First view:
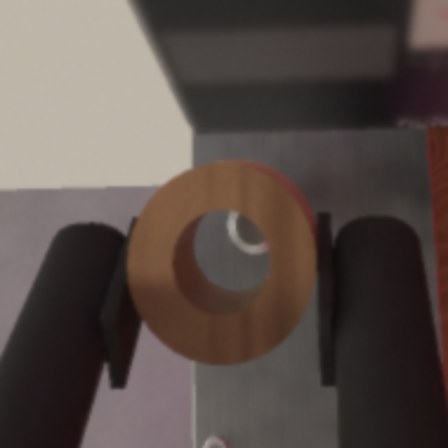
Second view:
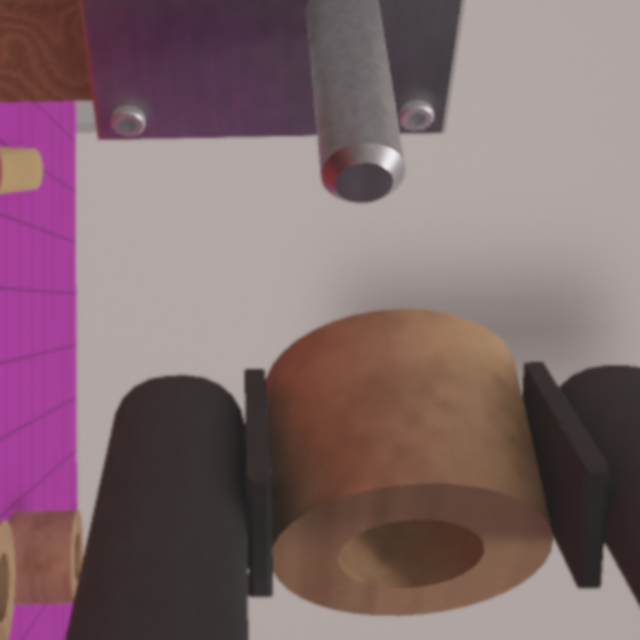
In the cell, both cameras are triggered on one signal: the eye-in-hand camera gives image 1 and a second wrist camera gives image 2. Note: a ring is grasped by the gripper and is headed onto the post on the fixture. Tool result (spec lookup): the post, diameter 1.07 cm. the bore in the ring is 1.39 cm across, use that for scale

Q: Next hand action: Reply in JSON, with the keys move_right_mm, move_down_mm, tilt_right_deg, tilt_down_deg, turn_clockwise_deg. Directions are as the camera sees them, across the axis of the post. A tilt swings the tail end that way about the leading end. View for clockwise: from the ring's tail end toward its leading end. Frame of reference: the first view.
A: {"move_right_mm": 0.0, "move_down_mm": 0.0, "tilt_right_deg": 0, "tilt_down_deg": 0, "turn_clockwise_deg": 0}
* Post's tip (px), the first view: [254, 225]
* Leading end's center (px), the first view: [236, 244]
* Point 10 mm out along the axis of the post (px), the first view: [249, 231]
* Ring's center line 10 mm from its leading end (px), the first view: [229, 252]
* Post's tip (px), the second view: [364, 183]
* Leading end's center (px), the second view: [389, 384]
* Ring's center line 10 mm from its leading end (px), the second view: [400, 467]
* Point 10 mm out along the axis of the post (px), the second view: [371, 243]
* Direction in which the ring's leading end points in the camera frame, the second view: [-0.03, -0.71, 0.70]
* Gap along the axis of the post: 30.1 mm
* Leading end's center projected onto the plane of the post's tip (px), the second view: [364, 183]
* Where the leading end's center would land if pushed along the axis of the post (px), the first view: [253, 225]
